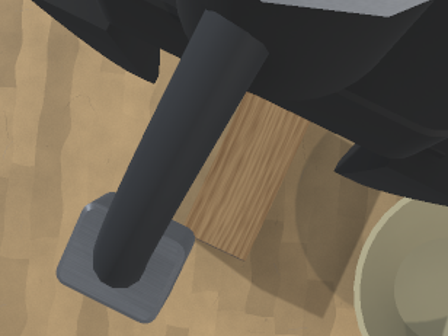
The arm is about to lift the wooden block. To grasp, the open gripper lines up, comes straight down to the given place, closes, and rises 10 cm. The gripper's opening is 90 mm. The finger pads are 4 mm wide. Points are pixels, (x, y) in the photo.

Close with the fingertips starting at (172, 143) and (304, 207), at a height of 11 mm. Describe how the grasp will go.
It's held firmly, and lifts cleanly.
